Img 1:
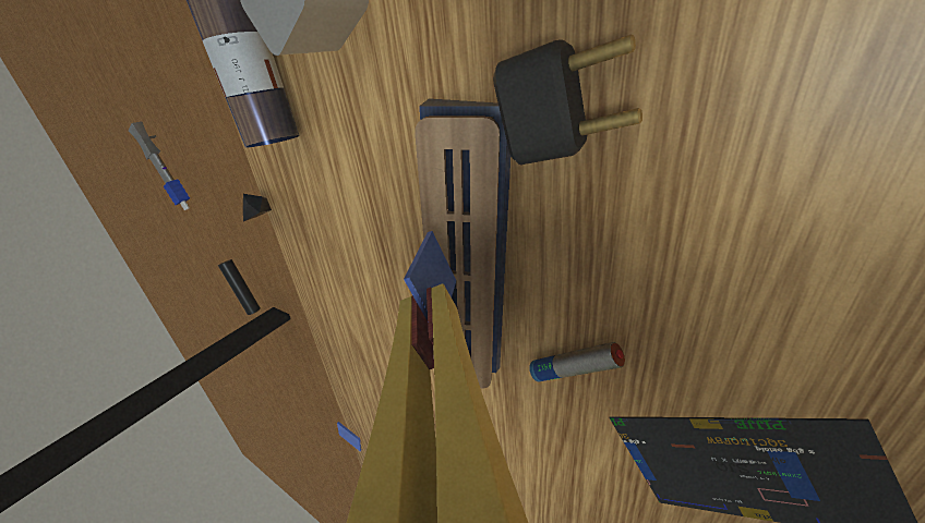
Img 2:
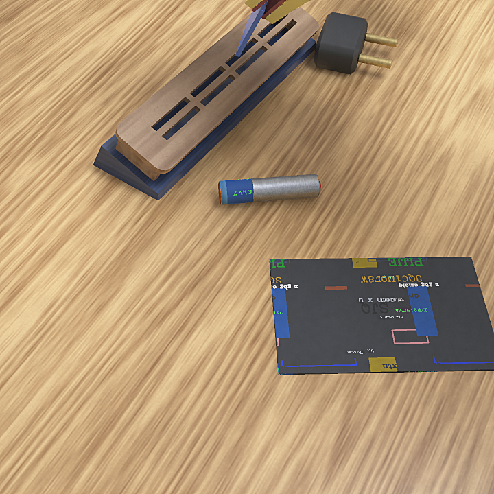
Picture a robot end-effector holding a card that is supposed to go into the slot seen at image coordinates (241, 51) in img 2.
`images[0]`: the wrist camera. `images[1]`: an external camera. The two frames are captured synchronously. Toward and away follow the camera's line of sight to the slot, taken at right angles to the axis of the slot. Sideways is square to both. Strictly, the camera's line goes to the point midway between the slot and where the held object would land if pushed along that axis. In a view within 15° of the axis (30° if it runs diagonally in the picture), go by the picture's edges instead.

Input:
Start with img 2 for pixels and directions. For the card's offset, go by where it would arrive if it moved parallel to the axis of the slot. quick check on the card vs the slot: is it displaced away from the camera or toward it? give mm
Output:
away from the camera, 1 mm

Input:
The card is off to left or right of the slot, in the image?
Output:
Left

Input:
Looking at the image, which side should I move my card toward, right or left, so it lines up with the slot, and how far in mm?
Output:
Right, 2 mm

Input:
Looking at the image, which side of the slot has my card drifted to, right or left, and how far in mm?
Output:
Left, 2 mm

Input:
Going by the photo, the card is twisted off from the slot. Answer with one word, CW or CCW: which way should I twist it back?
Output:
CW

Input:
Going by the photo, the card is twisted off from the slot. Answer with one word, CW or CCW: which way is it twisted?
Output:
CCW
